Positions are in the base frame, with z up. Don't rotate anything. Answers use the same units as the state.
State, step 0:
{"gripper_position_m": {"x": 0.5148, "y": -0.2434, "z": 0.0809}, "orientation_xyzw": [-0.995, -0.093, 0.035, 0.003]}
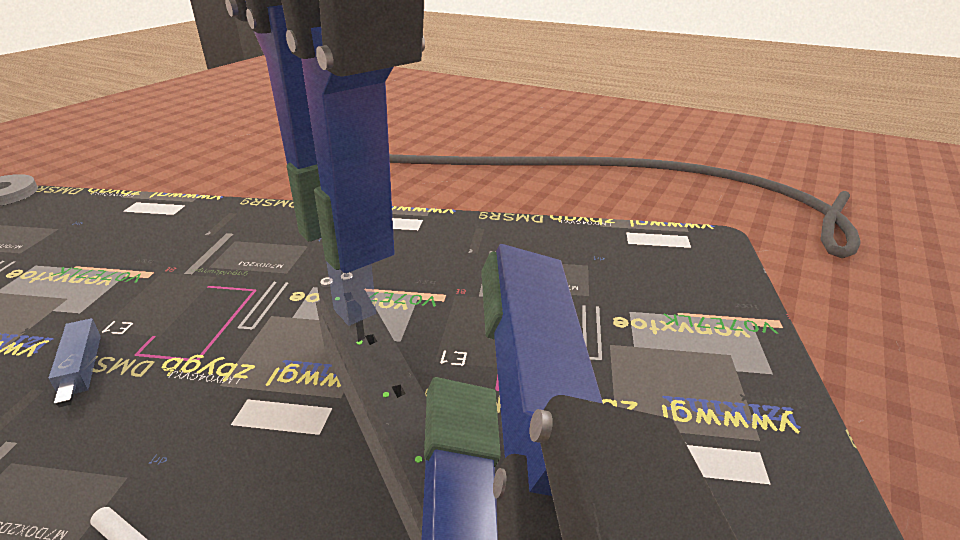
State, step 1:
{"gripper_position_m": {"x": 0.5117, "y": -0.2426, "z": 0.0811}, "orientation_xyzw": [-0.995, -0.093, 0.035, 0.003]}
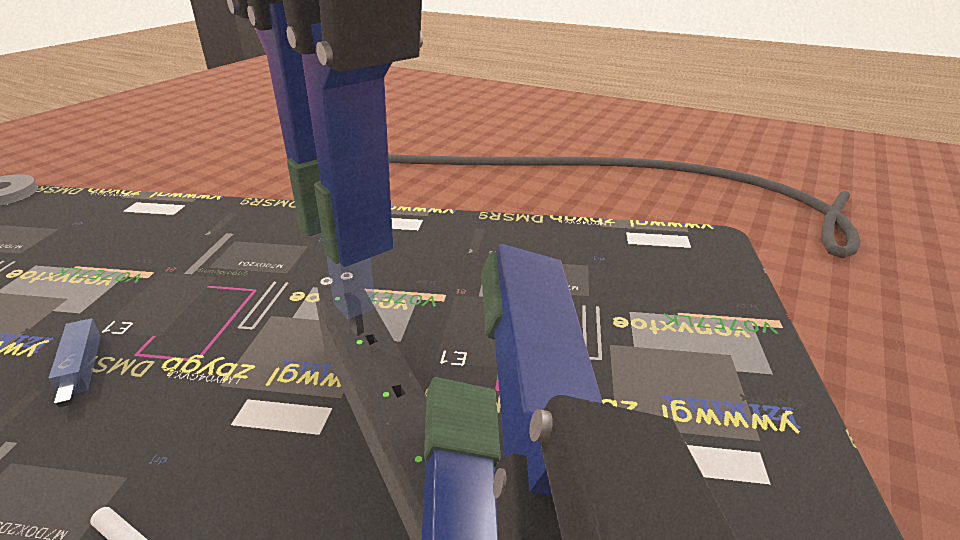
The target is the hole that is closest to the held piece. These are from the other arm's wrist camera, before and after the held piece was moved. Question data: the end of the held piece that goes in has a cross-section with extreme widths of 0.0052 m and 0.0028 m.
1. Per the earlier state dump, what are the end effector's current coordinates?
{"x": 0.5117, "y": -0.2426, "z": 0.0811}
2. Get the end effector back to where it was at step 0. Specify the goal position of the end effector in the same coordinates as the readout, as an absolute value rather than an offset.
{"x": 0.5148, "y": -0.2434, "z": 0.0809}
